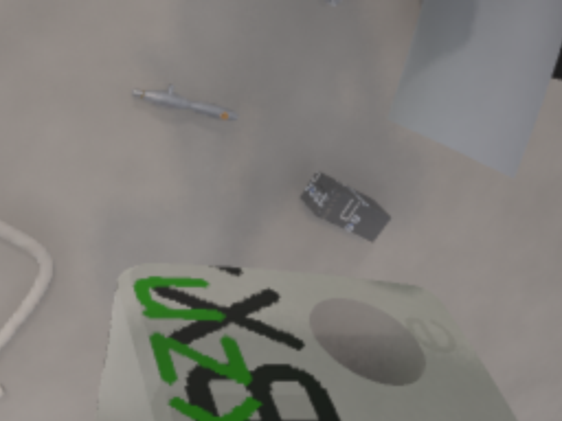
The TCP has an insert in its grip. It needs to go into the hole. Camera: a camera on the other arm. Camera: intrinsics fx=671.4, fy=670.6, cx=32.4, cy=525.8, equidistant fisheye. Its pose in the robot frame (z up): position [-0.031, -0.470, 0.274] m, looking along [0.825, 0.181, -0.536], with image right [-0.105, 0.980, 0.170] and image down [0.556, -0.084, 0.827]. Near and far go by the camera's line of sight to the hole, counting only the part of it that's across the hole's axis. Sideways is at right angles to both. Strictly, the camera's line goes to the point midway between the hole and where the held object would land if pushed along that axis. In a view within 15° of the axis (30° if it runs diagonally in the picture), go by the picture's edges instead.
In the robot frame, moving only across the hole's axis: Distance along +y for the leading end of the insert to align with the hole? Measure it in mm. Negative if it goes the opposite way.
-1.0
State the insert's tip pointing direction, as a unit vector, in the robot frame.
[0.98, -0.09, 0.20]
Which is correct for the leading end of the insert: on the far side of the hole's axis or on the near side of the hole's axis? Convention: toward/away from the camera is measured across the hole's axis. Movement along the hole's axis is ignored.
far side
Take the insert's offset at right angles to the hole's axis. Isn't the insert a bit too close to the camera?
No
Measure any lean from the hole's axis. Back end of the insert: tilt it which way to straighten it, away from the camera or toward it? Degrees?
Toward the camera, 14°
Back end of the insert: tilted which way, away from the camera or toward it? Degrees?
Away from the camera, 14°
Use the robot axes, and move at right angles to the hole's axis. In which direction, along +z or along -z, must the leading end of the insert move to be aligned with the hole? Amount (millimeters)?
+z, 1.4 mm
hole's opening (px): (368, 339)
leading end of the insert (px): (451, 147)
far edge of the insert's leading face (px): (452, 146)
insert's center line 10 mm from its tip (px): (487, 37)
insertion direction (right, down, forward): [-0.04, 0.55, 0.84]
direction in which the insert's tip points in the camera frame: [-0.15, 0.71, 0.68]
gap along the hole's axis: 20.0 mm
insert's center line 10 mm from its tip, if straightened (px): (492, 38)
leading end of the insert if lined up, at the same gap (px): (452, 154)
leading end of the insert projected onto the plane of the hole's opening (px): (370, 329)
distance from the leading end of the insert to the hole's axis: 1.7 mm
